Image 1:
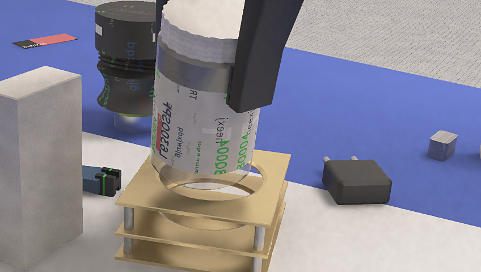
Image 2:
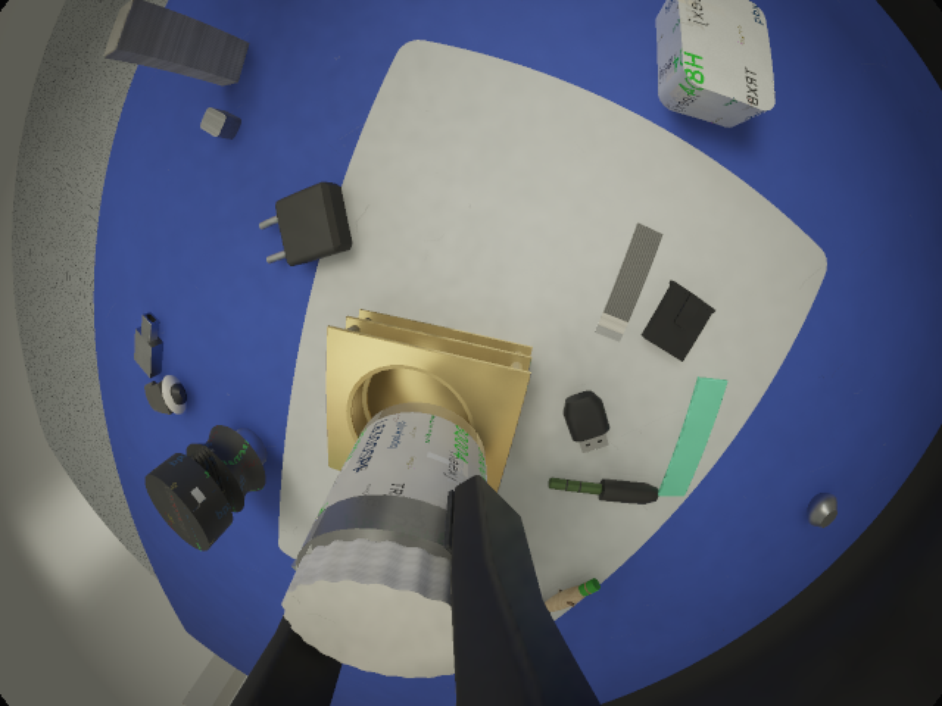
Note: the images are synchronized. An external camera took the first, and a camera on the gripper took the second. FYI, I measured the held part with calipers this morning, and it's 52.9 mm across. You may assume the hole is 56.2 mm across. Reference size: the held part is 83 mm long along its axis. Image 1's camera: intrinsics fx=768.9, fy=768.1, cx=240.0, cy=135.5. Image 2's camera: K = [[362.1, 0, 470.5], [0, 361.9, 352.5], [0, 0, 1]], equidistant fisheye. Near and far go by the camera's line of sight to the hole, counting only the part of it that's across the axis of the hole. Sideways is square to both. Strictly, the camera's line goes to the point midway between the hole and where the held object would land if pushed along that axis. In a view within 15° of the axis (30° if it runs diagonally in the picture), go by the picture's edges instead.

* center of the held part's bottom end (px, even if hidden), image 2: [421, 457]
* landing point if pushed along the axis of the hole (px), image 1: [199, 181]
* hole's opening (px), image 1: [211, 174]
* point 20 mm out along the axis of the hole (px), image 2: [391, 454]
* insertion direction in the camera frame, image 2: [0.17, -0.33, 0.93]
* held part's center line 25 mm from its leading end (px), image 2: [412, 496]
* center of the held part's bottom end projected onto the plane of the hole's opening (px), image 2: [428, 442]
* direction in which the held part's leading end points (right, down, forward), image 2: [0.00, -0.29, 0.96]
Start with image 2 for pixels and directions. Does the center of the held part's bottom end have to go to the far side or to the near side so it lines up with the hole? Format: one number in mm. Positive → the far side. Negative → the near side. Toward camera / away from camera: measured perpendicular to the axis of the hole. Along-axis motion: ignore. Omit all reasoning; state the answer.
-0.9
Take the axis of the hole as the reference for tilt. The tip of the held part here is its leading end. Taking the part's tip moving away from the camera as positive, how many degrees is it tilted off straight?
7°
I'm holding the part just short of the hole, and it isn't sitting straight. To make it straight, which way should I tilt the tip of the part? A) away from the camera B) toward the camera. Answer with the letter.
B
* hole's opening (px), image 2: [407, 428]
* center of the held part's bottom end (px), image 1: [200, 161]
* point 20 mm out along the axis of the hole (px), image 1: [213, 140]
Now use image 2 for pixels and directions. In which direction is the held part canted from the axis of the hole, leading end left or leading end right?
left
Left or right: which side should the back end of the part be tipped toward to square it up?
Left
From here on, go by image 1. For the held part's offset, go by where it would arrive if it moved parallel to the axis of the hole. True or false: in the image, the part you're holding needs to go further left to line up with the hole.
False
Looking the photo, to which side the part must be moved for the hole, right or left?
Right
